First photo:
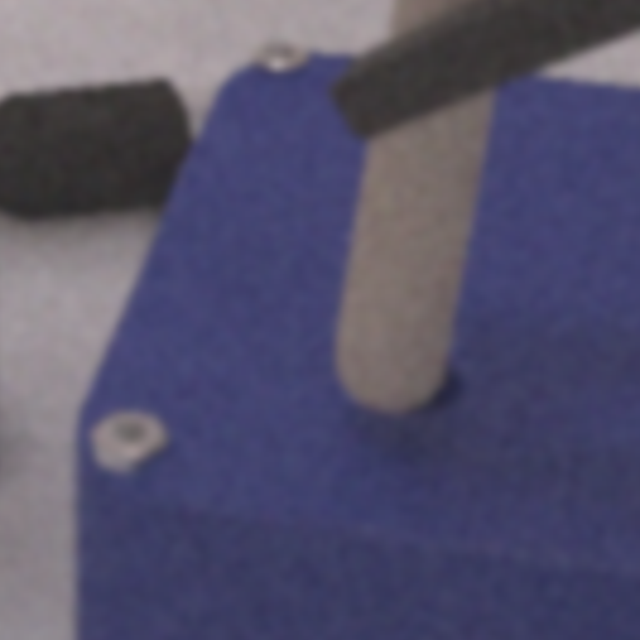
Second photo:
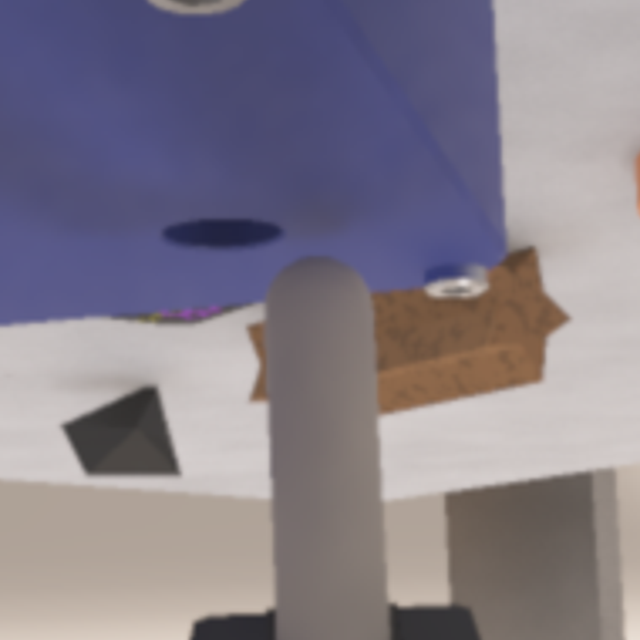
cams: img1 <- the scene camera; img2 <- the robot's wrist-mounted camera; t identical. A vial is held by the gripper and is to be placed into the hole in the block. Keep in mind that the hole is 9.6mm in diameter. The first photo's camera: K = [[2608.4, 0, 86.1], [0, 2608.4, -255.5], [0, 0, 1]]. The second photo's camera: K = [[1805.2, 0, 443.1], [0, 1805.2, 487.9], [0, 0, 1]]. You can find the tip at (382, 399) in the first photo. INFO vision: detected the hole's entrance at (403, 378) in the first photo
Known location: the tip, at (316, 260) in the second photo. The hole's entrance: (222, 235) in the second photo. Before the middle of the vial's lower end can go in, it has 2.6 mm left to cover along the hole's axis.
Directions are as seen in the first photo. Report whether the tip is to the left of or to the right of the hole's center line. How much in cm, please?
0.15 cm left
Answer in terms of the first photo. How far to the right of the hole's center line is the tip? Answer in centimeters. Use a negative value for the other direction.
-0.15
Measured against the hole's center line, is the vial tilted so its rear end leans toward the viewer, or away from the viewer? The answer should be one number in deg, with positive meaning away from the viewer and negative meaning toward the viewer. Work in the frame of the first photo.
-2
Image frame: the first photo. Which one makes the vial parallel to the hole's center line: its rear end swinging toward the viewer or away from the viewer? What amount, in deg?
2° away
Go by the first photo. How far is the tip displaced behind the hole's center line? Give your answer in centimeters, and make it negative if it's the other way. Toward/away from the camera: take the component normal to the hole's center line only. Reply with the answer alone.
-0.73
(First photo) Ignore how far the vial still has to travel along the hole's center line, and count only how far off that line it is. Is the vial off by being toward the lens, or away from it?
Toward the lens, 7.3 mm.
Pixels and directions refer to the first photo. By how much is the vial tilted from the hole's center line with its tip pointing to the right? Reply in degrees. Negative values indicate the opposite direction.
-6
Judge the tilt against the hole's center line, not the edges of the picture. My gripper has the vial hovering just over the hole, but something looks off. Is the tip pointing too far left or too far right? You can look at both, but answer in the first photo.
Too far left.
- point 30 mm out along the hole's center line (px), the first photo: (420, 47)
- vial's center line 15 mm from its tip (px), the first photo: (410, 239)
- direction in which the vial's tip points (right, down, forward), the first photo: [-0.10, 0.92, 0.38]
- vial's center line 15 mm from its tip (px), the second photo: (324, 441)
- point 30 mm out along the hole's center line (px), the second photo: (235, 609)
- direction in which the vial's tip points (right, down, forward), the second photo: [-0.06, -0.97, 0.22]
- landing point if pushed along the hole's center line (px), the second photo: (314, 228)
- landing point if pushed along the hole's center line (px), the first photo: (381, 427)
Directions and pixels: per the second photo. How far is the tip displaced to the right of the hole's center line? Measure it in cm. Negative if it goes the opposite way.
0.74
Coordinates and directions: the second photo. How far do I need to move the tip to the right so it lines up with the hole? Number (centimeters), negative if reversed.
-0.74
